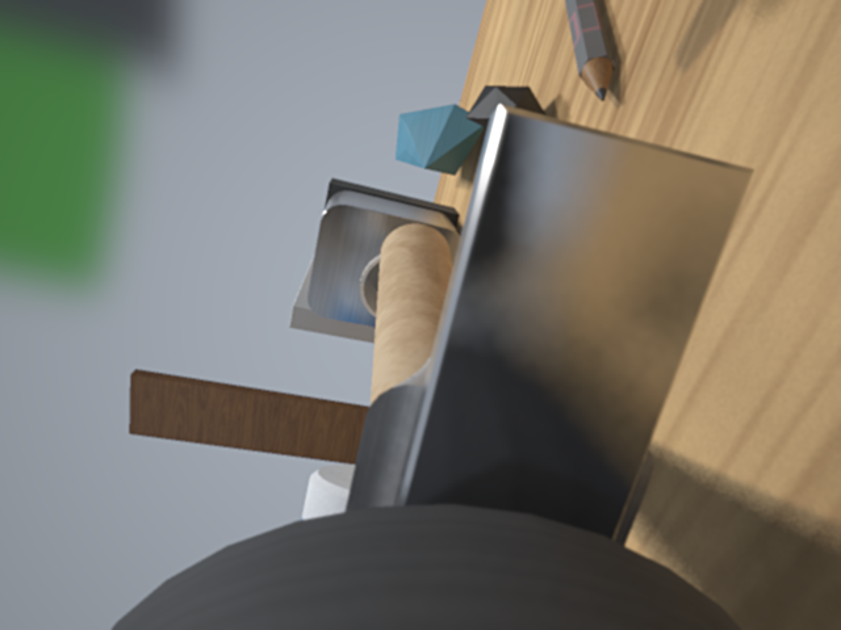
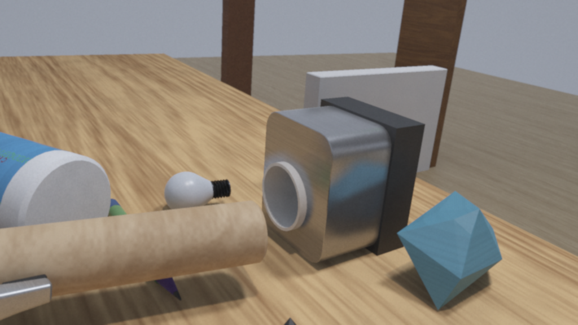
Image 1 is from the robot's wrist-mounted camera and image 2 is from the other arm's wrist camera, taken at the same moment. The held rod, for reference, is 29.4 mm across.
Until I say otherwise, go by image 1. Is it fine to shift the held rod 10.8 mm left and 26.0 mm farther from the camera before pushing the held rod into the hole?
No. Tilt the held rod's tail end 4° right and 11° closer to the camera, pivoting on its leading end. Then make that move, and guide it straight in.
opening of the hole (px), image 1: [397, 289]
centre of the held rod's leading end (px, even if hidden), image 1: [415, 253]
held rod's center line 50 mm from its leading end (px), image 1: [419, 320]
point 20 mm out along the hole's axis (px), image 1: [399, 304]
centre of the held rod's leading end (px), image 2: [258, 231]
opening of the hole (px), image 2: [279, 196]
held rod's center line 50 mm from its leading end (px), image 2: [149, 246]
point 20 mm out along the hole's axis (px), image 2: [248, 203]
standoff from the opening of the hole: 30.4 mm
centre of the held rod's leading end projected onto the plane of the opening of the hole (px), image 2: [310, 217]
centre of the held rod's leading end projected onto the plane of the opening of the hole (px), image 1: [410, 236]
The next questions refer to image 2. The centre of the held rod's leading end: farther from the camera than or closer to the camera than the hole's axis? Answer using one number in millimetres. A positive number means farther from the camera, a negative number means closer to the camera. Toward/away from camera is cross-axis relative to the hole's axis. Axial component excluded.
-24.2
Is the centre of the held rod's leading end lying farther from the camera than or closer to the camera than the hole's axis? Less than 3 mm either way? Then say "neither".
closer
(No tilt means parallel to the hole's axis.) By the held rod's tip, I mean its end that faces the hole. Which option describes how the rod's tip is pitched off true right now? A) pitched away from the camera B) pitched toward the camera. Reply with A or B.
B
